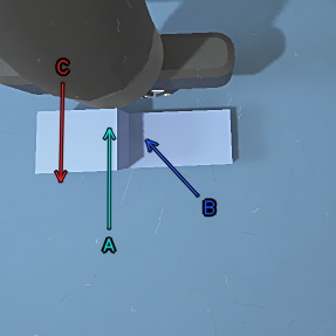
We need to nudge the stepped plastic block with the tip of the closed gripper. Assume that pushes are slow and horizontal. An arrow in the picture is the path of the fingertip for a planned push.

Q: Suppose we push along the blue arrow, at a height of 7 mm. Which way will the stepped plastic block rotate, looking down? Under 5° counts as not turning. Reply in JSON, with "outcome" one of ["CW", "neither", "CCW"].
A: {"outcome": "CCW"}
